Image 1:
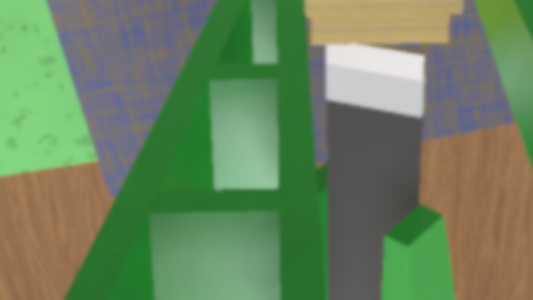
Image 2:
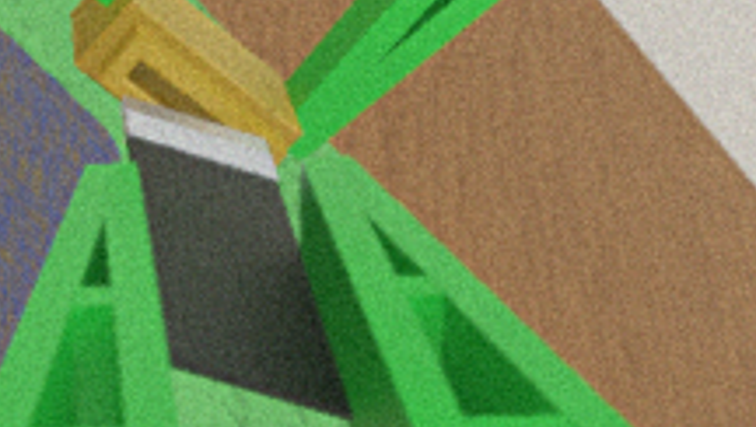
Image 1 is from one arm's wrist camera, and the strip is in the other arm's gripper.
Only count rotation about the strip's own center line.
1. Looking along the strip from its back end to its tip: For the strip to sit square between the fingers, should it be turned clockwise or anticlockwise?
anticlockwise
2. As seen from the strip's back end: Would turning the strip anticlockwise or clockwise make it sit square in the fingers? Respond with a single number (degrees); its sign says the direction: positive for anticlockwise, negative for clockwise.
20
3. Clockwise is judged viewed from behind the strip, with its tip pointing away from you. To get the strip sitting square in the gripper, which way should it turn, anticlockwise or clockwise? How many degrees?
anticlockwise, 20 deg
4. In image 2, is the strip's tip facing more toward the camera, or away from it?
away
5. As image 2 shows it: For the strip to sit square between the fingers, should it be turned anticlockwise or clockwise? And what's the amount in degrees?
anticlockwise, 20 deg
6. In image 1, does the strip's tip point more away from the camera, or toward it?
toward
